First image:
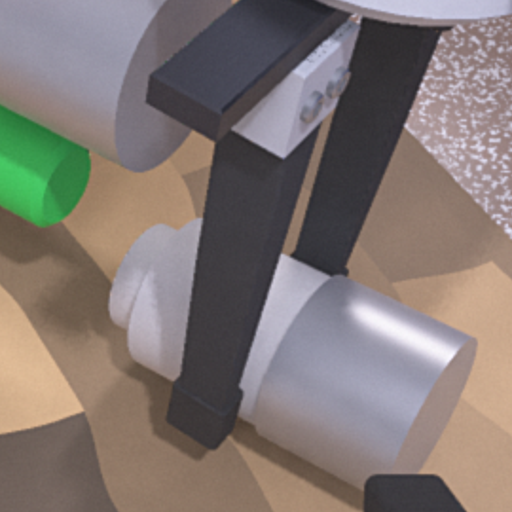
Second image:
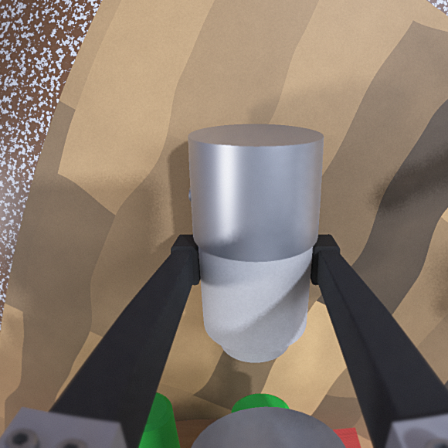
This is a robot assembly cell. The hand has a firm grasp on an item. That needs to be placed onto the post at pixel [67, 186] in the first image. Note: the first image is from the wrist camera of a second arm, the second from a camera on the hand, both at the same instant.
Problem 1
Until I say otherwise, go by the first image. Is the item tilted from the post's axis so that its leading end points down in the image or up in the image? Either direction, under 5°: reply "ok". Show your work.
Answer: Leading end at (141, 274)
50 mm back along its center line: (318, 364)
If it were straight, that would be at (317, 370)
The difference has a component of 5.7 px up in the image
At about 4.36 px/mm, that's 5.7 / 4.36 = 1.3 mm
Its tail end leans asin(1.3 / 50) = 1° that way, so its leading end points down in the image
So: ok
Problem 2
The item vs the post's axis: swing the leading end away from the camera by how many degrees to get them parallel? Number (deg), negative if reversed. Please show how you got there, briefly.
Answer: If it were straight, the item would be seen about 67° from end-on
It's seen about 66° from end-on
Its tail end leans 67 - 66 = 1° toward the camera, so its leading end points away from the camera
So: -1
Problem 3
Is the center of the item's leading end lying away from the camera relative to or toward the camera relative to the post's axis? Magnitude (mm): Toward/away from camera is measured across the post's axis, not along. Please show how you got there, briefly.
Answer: The first image: leading end at (141, 274), post at (67, 186)
The second image: leading end at (255, 339), post at (260, 410)
Let g be the gap along the axis, d the offset away from the first image's camera, and s the offset downward in the first image
s ≈ 10.3 mm
In the first image it looks 25.6 mm out along the axis: 0.89 g + 0.46 d - 0.01 s = 25.6
In the second image it looks -2.7 mm across the axis (right is positive): -0.67 d + 0.74 s = -2.7
Solving: g = 20.9 mm, d = 15.4 mm
So: Away, 15.4 mm
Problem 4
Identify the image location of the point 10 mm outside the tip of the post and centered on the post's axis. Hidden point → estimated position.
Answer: (100, 204)
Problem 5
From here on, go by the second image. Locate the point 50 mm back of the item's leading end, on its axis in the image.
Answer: (255, 221)
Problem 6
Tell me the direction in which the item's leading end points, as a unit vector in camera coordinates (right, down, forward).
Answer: [0.00, 0.93, 0.37]
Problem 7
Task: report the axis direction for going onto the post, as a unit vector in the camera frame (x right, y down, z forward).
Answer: [0.00, 0.94, 0.33]
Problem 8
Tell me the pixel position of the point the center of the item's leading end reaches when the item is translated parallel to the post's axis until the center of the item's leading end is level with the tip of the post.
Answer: (254, 378)
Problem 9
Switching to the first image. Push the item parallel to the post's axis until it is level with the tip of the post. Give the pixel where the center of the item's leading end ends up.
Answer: (73, 238)
